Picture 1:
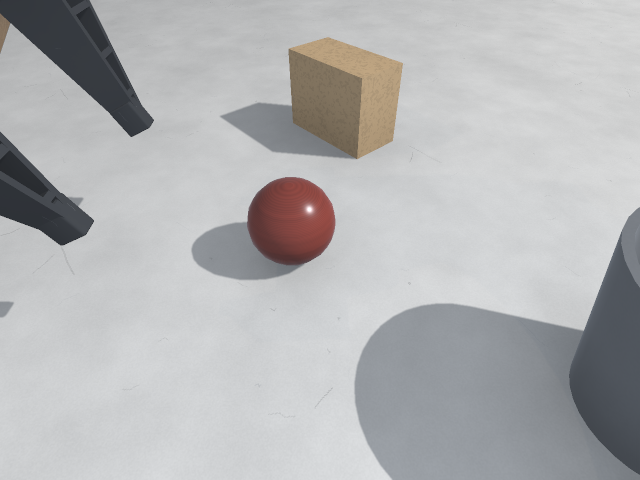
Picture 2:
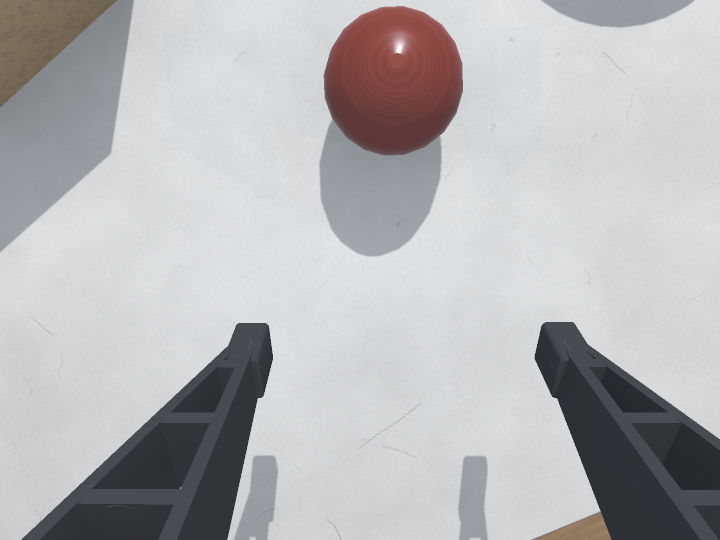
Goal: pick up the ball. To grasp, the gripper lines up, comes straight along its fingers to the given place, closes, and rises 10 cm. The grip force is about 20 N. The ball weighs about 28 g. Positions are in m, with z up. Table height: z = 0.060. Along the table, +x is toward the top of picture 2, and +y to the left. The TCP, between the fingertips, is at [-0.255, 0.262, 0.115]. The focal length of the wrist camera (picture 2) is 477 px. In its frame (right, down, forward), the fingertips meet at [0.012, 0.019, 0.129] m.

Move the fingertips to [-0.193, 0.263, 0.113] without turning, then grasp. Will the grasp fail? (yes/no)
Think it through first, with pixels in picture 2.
Open fingertips: [267, 107] and [539, 105]
Their height above the table: 0.053 m
Way in: clear.
Between the pads: nothing. They close 0.011 m short of it.
Answer: yes
